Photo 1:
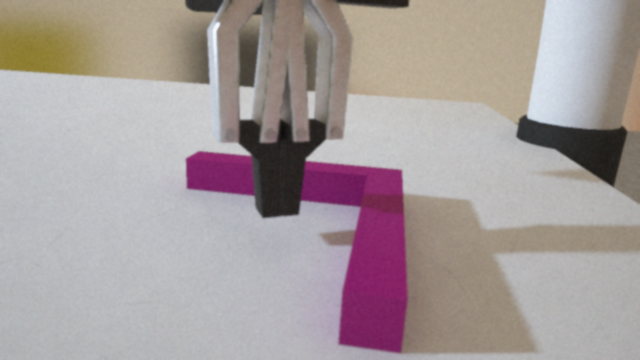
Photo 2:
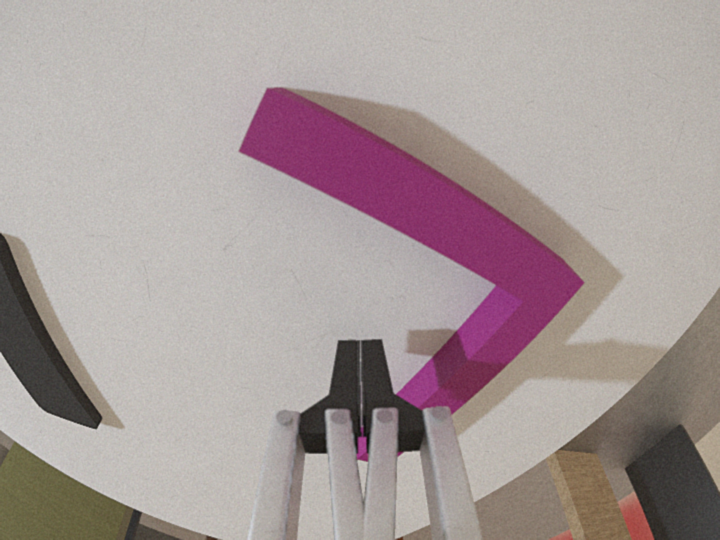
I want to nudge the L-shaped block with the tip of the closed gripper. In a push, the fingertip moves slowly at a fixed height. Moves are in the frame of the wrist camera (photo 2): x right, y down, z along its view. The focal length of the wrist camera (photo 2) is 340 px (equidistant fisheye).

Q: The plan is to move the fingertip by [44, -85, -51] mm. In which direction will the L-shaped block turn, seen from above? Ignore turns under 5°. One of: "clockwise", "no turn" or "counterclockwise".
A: clockwise
